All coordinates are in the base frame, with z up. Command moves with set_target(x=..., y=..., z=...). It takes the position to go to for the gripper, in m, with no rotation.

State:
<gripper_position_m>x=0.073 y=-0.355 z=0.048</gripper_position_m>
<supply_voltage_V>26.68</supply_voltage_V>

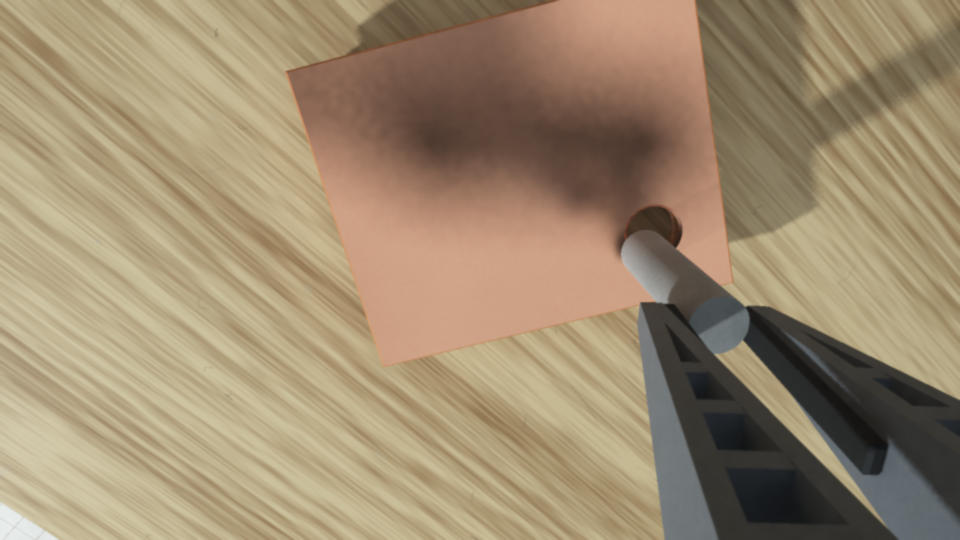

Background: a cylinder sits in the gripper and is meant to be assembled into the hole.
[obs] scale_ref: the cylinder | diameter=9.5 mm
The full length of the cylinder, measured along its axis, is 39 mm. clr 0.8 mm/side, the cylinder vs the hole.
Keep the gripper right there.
set_target(x=0.073, y=-0.355, z=0.048)
